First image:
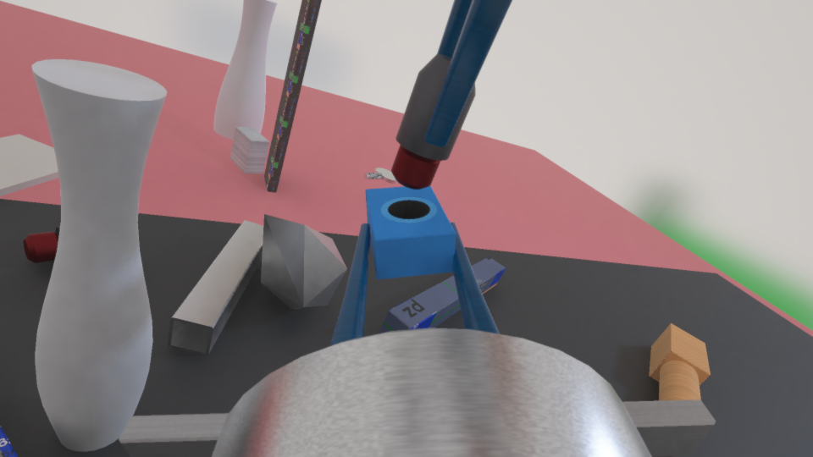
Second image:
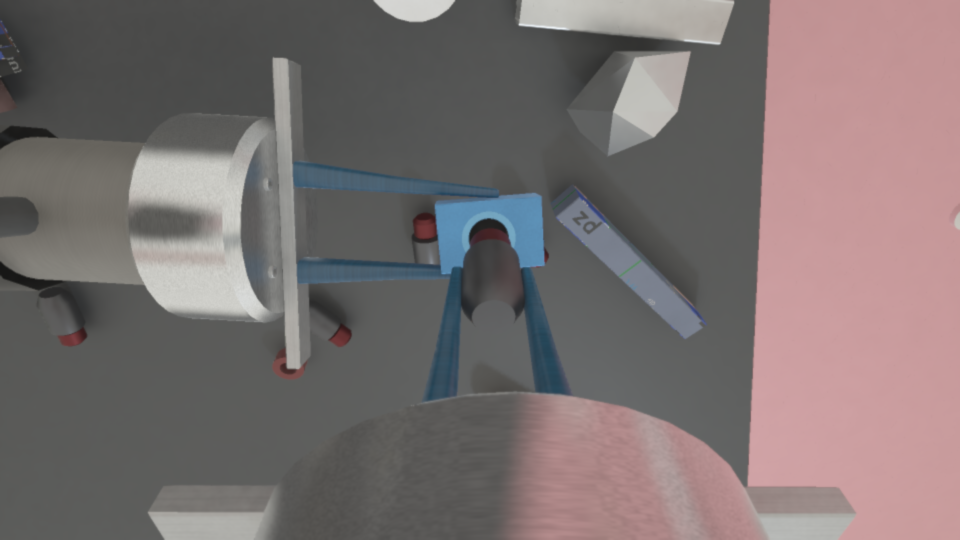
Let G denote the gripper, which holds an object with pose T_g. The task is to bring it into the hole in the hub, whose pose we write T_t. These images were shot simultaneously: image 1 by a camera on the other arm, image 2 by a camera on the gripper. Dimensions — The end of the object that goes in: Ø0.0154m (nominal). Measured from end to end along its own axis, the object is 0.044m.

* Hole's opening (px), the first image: (408, 209)
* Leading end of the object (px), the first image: (409, 182)
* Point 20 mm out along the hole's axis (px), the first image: (408, 159)
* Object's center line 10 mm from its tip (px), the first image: (418, 157)
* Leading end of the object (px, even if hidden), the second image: (490, 243)
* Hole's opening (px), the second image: (488, 238)
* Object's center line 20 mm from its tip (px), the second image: (491, 273)
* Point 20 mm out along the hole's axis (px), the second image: (491, 248)
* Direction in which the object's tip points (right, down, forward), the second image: [0.00, -0.55, 0.84]
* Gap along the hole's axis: 11.2 mm
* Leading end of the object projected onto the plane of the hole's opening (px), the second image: (488, 238)
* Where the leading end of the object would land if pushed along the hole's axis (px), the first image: (409, 209)

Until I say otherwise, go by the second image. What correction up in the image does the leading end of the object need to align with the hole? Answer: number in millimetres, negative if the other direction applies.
0.0

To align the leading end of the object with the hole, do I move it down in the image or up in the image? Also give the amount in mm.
0.0 mm

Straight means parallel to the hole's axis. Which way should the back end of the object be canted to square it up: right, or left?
It should be canted right.

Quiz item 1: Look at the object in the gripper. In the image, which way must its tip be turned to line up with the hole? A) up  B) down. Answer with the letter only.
B

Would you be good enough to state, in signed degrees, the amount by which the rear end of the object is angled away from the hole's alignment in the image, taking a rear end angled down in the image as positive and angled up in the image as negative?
+20°
